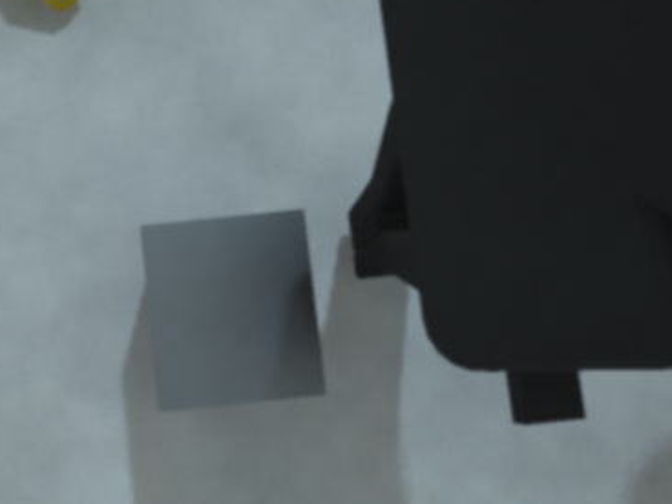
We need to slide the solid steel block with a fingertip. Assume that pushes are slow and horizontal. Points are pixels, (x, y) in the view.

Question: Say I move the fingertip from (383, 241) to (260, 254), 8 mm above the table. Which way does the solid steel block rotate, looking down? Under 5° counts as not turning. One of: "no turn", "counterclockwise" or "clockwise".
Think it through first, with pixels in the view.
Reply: In the view, it goes mostly left.
The center of mass is at (229, 316). Projected to the push's height, it's at (227, 320).
The push's line passes above the center of mass.
Pushing left, above the center of mass, turns it counterclockwise.
Answer: counterclockwise
